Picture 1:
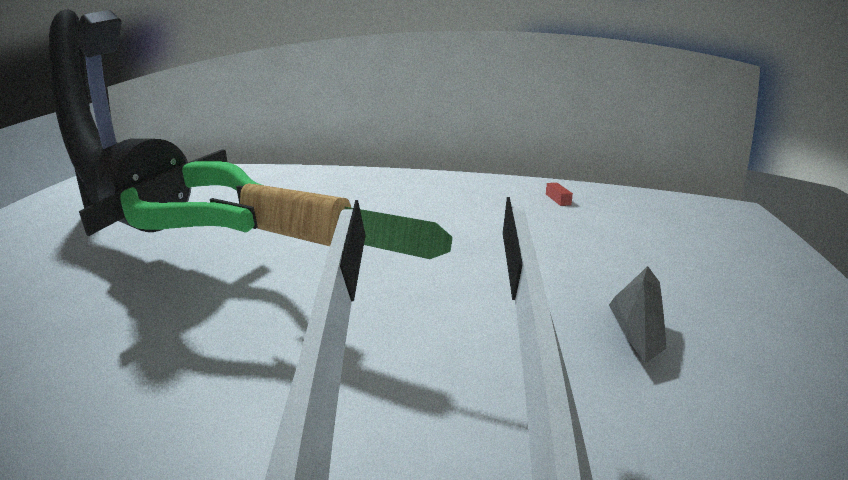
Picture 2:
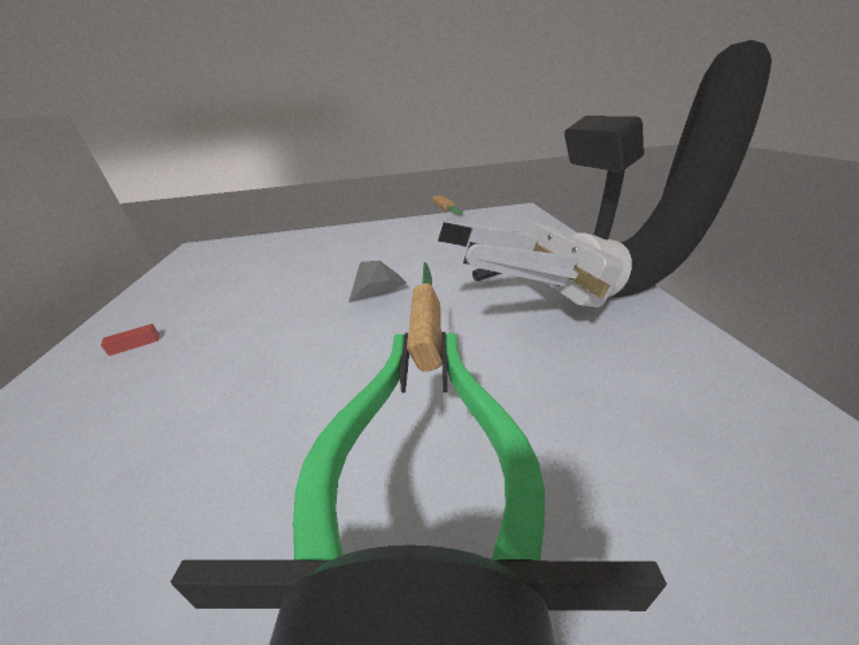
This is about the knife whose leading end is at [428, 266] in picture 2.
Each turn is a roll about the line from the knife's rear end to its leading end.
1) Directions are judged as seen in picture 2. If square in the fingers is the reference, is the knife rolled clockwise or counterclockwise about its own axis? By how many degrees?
21 degrees counterclockwise
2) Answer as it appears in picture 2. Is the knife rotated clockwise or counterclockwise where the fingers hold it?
counterclockwise
